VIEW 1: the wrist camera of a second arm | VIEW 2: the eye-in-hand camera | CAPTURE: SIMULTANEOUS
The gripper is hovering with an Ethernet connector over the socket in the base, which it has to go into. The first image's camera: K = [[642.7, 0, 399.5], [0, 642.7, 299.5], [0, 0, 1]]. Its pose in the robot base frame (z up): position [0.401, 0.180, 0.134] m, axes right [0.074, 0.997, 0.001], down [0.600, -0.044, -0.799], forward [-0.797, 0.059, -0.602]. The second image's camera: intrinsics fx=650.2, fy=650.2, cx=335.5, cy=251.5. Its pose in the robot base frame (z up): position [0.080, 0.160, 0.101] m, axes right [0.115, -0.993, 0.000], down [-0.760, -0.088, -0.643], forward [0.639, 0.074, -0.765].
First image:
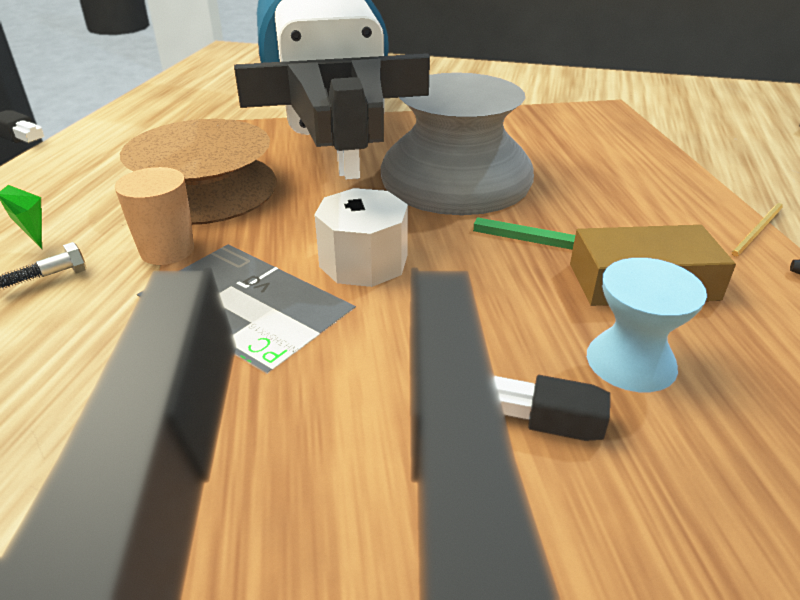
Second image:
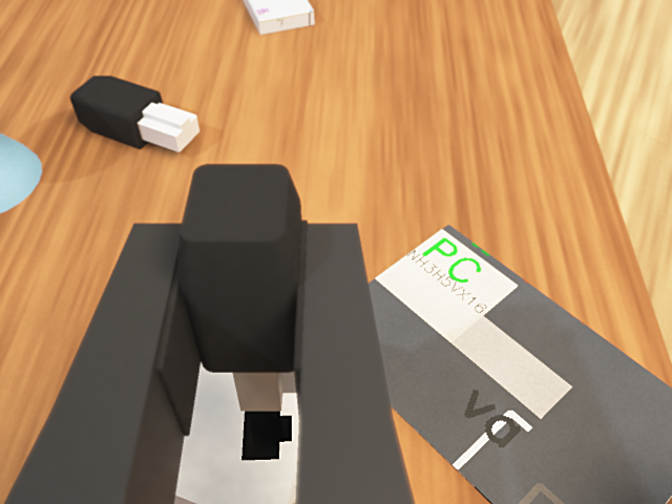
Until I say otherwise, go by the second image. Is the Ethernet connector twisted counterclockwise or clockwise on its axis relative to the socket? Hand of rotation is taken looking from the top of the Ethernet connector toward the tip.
clockwise

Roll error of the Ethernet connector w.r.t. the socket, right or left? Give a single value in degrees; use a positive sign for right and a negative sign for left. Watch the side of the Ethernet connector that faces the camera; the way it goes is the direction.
-1.9

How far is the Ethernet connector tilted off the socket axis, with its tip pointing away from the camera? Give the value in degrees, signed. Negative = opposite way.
-2.3

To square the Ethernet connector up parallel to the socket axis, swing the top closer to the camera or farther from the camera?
closer

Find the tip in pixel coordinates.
(264, 380)

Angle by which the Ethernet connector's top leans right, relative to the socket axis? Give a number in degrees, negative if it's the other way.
+0.7

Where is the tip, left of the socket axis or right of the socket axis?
right

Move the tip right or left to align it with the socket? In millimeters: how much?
1.9 mm left

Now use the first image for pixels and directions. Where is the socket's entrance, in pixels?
(356, 204)

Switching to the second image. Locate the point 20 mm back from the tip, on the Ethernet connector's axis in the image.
(253, 307)

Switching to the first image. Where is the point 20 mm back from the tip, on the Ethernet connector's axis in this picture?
(349, 131)

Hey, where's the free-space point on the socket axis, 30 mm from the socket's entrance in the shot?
(353, 144)

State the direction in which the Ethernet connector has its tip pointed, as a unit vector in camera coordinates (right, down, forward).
[-0.01, 0.77, 0.63]

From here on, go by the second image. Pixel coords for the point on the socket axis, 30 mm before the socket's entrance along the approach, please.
(244, 342)

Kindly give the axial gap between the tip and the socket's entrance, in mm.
17.0

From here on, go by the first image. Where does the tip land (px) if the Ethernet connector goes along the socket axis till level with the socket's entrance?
(352, 206)

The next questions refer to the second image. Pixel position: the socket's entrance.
(261, 429)

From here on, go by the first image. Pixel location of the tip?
(351, 172)

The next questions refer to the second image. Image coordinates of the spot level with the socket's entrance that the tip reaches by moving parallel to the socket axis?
(271, 425)
